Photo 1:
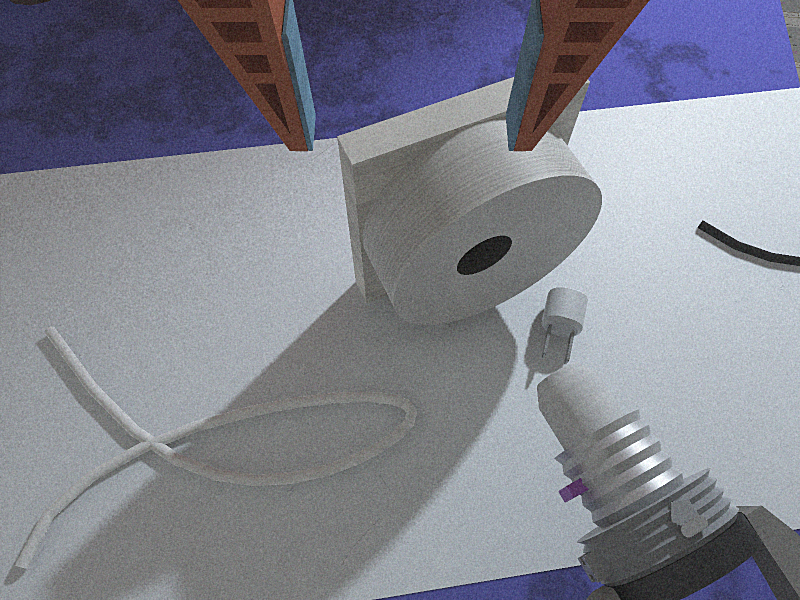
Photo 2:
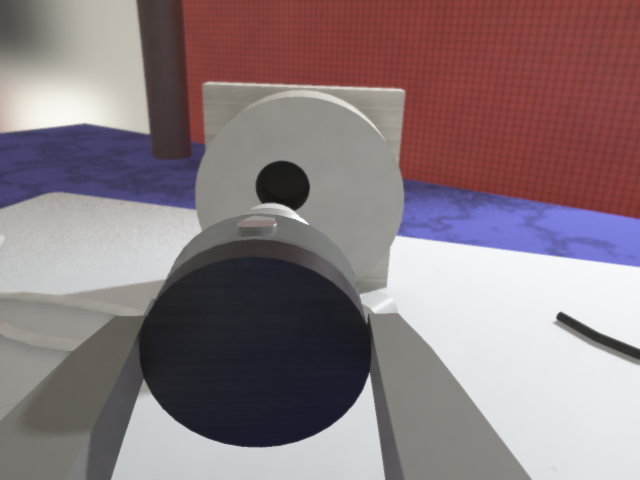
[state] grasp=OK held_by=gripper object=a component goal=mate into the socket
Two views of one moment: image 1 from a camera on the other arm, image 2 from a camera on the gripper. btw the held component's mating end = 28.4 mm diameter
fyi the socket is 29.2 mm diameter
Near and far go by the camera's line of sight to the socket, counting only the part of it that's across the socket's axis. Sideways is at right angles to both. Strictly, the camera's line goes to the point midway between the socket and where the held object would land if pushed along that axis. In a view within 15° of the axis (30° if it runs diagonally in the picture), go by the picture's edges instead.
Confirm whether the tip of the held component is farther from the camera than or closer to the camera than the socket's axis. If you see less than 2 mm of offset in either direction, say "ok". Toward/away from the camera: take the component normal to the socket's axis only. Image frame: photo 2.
ok

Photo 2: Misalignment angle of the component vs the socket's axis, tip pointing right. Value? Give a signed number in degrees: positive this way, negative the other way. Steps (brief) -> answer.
Tip at (272, 229)
50 mm back along its center line: (265, 288)
If it were straight, that would be at (258, 283)
The difference has a component of 7.8 px right
At about 3.14 px/mm, that's 7.8 / 3.14 = 2.5 mm
Its tail end leans asin(2.5 / 50) = 3° that way, so its tip points left
=> -3

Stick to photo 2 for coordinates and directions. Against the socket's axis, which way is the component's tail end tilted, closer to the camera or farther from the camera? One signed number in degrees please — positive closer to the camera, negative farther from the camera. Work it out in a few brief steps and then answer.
If it were straight, the component would be seen about 21° from end-on
It's seen about 22° from end-on
Its tail end leans 22 - 21 = 1° farther from the camera, so its tip points closer to the camera
=> -1

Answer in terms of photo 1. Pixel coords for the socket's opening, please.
(484, 255)

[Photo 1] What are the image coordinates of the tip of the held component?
(557, 374)

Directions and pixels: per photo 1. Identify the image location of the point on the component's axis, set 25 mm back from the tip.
(591, 427)

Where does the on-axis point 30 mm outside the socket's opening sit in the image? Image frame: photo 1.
(516, 307)

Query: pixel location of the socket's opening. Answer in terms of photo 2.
(282, 187)

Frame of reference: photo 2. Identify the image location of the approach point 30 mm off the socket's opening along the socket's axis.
(278, 204)

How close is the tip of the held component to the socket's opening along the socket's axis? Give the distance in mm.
65.3 mm

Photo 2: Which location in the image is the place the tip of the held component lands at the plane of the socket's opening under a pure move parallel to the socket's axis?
(282, 187)

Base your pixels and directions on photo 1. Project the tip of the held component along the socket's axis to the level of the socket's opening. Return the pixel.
(484, 255)
